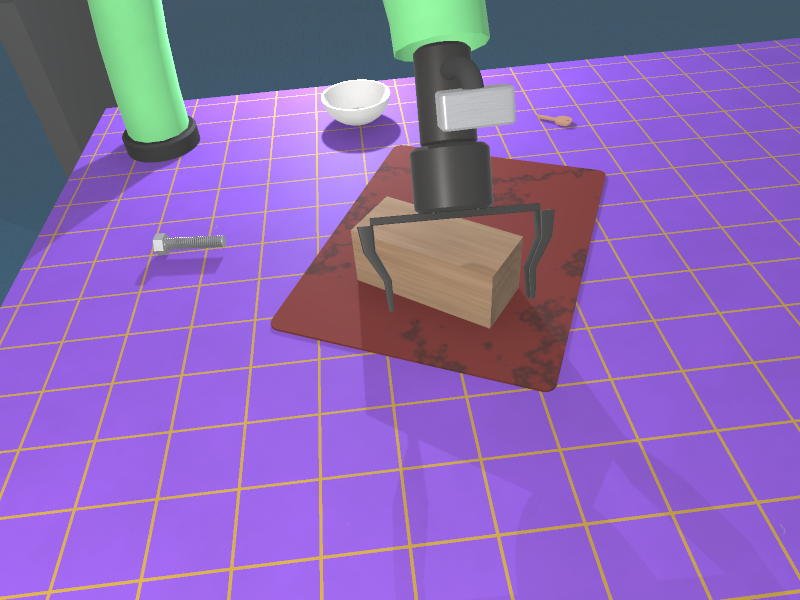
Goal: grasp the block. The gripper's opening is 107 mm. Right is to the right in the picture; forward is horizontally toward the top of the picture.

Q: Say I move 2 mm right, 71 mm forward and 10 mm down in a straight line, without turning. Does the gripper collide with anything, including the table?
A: Yes
